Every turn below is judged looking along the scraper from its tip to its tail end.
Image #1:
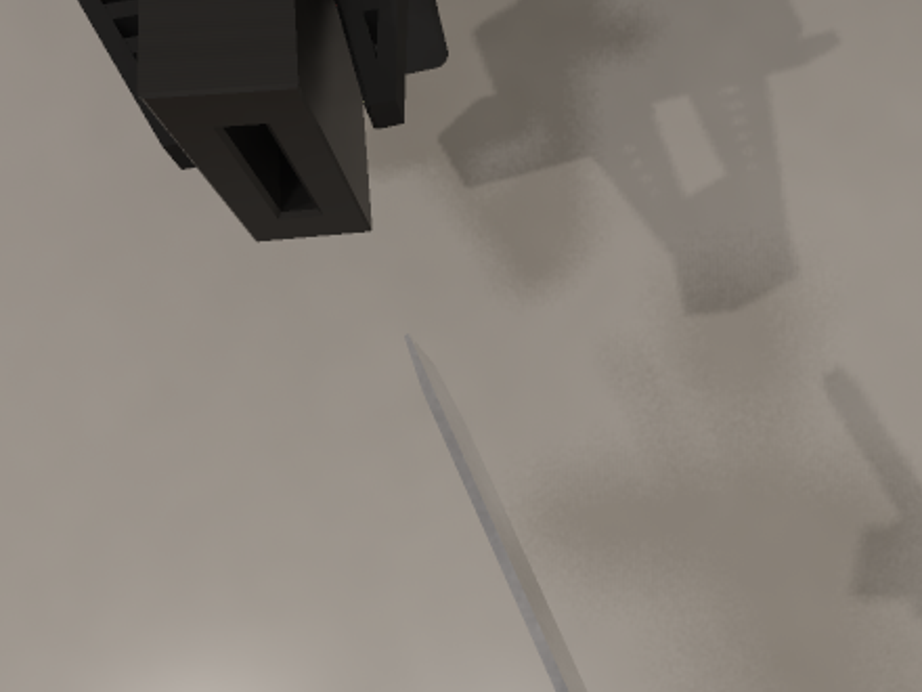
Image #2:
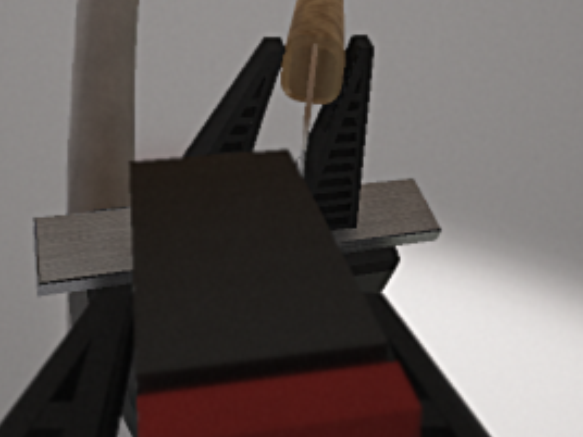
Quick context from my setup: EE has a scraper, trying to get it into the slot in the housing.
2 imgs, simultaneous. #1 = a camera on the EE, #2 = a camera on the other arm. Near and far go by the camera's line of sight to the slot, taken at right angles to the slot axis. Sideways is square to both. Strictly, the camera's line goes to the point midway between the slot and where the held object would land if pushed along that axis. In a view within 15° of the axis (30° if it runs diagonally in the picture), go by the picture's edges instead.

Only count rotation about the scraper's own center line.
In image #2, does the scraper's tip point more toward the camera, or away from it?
toward
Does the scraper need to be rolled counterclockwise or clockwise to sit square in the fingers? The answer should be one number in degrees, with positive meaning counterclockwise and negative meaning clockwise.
1
